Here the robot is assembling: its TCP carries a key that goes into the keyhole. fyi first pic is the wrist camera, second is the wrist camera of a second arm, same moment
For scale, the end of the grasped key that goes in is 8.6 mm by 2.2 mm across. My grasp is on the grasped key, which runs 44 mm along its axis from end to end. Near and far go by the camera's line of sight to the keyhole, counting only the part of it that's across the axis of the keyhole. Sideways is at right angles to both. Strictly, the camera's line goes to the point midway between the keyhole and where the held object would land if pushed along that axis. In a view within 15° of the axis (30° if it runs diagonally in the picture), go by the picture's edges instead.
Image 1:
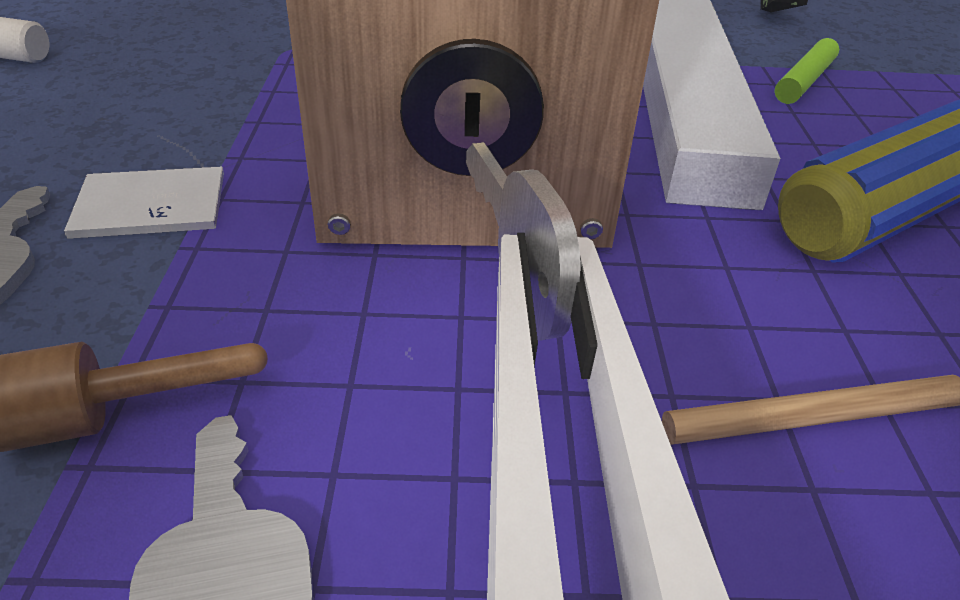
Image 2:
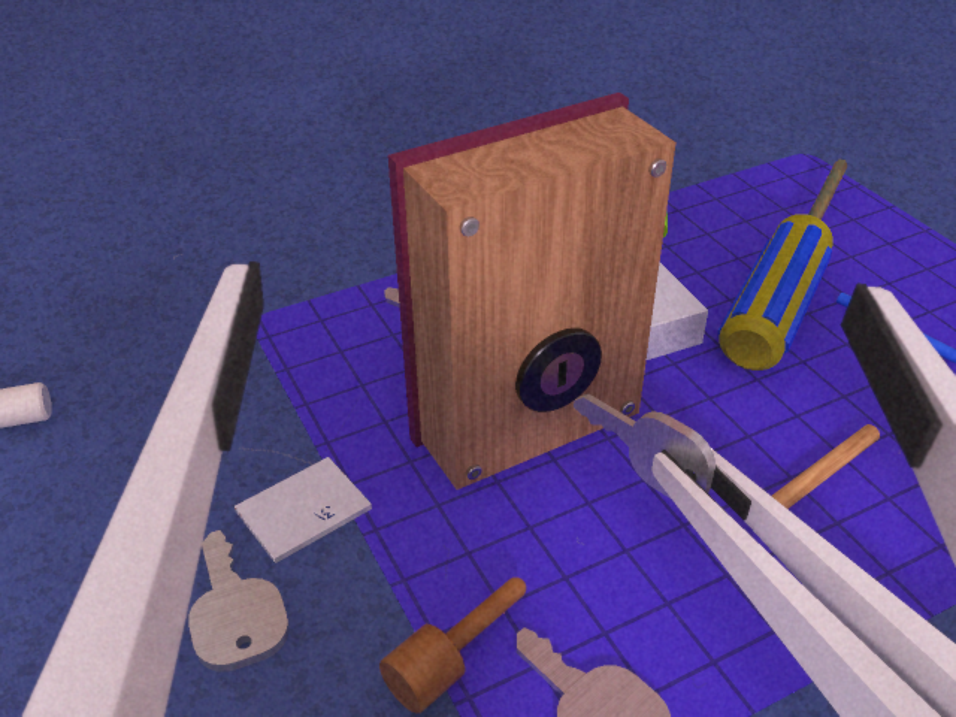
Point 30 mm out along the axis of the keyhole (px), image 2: (624, 439)
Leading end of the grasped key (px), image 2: (576, 401)
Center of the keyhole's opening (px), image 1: (472, 114)
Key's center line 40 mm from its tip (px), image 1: (555, 286)
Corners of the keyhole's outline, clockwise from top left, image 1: (465, 92), (480, 92), (478, 136), (464, 136)
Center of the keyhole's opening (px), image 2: (562, 374)
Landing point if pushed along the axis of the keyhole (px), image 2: (561, 385)
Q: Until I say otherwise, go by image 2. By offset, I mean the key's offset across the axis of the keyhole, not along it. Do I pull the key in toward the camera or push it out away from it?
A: Pull it in toward the camera, 4 mm.
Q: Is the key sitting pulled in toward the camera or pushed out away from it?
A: Pushed out away from the camera, 4 mm.
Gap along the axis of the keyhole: 0.008 m
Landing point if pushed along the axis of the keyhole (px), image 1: (471, 135)
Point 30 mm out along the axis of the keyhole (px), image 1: (475, 201)
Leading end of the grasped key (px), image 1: (471, 155)
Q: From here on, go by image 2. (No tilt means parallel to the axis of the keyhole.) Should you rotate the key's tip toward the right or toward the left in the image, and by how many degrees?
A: Toward the right, 14.4°
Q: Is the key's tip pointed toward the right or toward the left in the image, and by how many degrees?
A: Toward the left, 14.4°
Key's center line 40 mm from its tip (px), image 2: (696, 474)
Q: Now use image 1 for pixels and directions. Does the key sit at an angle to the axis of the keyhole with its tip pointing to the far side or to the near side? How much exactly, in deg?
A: Near side, 1.1 degrees
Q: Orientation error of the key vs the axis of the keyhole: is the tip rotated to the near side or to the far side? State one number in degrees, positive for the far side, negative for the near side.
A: -1.1
